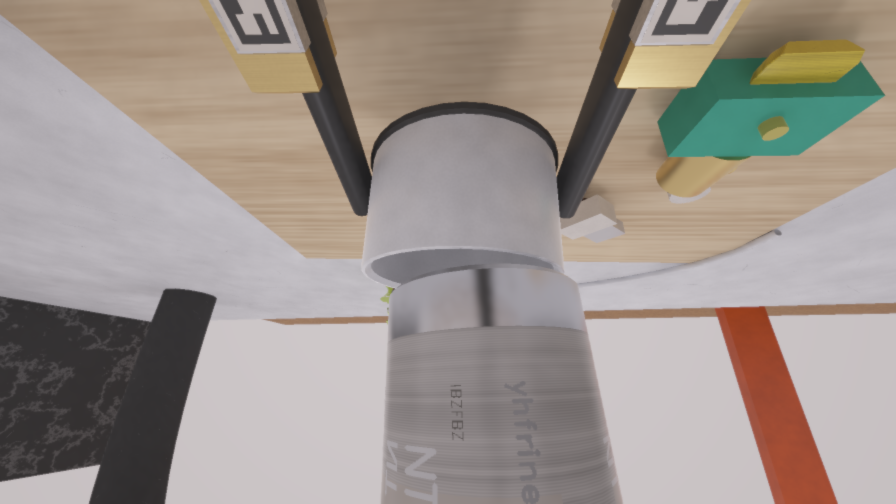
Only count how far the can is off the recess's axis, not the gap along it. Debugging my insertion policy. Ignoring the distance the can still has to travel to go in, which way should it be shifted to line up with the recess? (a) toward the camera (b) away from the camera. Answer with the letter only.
b
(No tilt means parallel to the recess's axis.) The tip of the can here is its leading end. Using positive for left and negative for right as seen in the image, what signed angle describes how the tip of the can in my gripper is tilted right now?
4°
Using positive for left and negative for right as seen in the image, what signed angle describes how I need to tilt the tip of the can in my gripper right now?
-4°
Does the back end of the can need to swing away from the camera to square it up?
Yes
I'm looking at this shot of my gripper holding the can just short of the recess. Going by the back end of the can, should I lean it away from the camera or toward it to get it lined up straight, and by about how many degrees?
Away from the camera, 5°
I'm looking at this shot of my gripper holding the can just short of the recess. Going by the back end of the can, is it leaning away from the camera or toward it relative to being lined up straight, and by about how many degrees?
Toward the camera, 5°
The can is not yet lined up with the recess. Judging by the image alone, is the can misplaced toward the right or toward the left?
Toward the right
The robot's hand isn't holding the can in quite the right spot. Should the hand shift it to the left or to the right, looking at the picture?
It should shift it to the left.
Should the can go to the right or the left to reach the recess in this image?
The left
